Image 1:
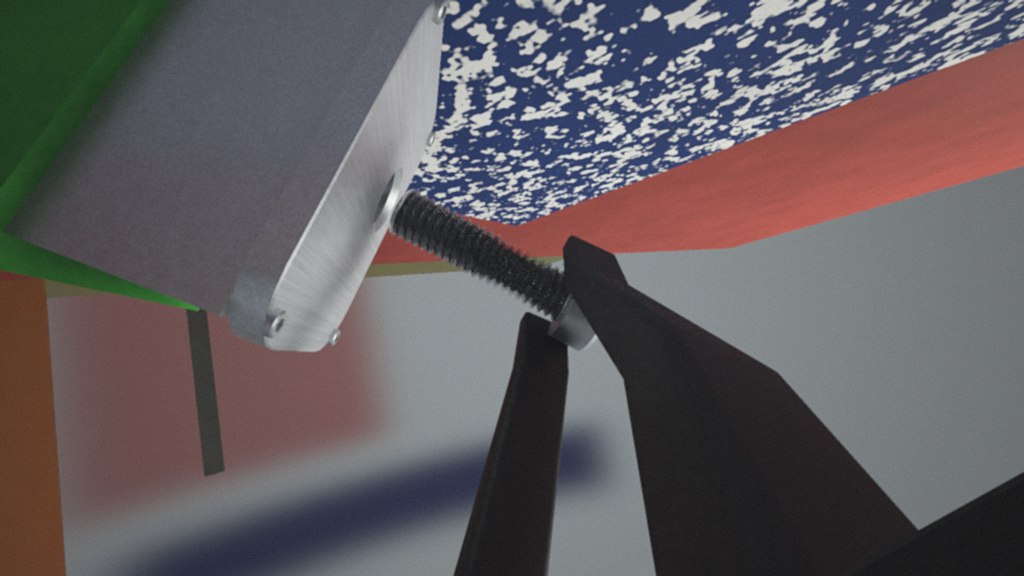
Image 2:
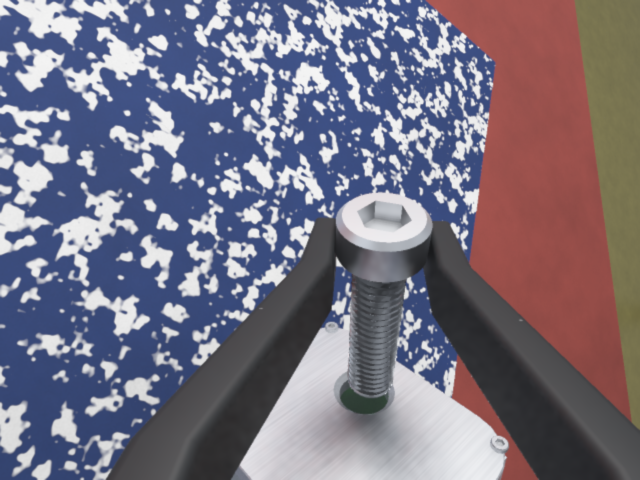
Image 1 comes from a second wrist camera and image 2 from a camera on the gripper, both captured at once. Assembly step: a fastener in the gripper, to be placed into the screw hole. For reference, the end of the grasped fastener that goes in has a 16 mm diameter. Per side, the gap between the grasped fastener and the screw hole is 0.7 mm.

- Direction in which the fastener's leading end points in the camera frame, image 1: [-0.88, -0.47, -0.02]
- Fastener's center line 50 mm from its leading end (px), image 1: x=543, y=287
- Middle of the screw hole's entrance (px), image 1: x=388, y=200

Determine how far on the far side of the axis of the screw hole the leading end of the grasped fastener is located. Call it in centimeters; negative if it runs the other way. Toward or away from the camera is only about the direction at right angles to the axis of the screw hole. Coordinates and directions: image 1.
0.2

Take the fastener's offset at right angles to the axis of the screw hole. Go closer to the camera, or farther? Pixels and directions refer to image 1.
Closer.

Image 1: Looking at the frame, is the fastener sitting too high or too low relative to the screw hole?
Too low

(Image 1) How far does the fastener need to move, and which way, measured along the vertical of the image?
1 mm toward the top
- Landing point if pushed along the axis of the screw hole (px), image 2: x=369, y=388
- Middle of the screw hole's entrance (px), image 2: x=364, y=390
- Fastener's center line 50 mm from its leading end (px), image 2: x=379, y=273
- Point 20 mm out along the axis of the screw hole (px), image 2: x=366, y=347

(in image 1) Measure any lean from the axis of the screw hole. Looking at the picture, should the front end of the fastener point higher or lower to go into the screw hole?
lower
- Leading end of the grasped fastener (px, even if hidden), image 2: x=370, y=379

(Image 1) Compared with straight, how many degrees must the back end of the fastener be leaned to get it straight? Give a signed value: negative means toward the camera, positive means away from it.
+8°

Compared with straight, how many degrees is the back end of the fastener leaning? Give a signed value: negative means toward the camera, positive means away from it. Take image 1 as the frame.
-8°
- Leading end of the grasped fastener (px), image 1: x=401, y=210
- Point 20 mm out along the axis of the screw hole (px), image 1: x=449, y=227
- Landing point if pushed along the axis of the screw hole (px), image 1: x=387, y=204

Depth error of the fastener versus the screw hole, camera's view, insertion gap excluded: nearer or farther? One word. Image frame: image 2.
farther

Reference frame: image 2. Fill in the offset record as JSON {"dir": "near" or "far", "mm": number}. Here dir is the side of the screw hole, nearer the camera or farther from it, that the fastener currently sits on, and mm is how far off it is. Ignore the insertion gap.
{"dir": "far", "mm": 1}

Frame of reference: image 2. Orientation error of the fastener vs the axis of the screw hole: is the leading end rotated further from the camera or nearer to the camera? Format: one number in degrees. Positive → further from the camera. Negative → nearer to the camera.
9

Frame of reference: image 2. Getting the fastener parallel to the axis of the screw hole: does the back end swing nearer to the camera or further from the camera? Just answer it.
Further
